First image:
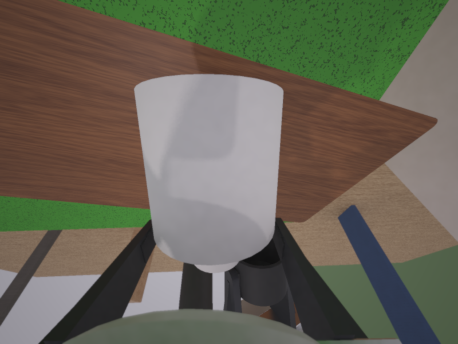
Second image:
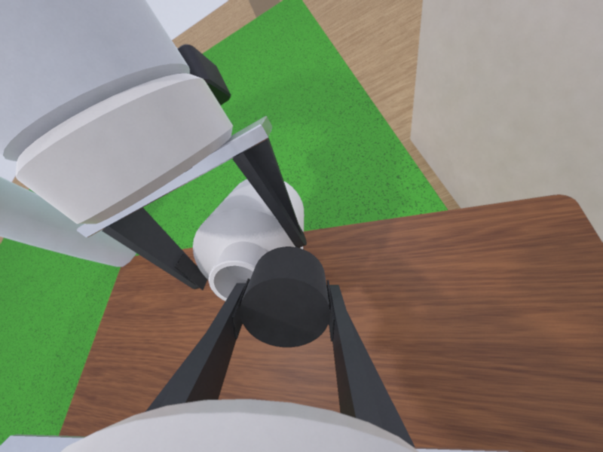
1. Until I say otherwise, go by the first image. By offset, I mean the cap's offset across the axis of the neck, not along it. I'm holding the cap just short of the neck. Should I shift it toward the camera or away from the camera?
I should shift it toward the camera.
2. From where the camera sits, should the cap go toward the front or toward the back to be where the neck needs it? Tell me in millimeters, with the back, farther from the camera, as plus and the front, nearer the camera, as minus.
-8.5 mm
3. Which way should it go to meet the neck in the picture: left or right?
Left
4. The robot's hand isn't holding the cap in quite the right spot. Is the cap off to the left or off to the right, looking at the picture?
It's off to the right.
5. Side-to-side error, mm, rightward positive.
29.1 mm
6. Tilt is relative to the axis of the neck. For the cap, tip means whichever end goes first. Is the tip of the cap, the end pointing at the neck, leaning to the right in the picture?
No
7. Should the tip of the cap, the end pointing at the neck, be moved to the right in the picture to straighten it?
Yes
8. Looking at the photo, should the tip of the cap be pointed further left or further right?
It should be pointed further right.
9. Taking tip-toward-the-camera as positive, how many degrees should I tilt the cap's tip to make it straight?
5 degrees
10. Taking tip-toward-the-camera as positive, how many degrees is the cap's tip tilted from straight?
-5 degrees
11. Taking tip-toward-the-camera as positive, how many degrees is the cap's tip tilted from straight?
-5 degrees
